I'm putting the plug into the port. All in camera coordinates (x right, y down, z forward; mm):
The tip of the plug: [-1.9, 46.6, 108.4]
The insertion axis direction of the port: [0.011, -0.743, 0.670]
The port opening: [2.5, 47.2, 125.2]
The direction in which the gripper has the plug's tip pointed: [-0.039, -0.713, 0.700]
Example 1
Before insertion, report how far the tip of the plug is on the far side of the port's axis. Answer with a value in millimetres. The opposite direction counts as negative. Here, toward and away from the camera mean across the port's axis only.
-13
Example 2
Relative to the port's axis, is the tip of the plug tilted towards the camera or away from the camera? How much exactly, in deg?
2 deg away
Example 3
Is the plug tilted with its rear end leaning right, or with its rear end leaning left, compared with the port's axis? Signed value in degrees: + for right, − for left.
3
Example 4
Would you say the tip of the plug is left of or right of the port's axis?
left
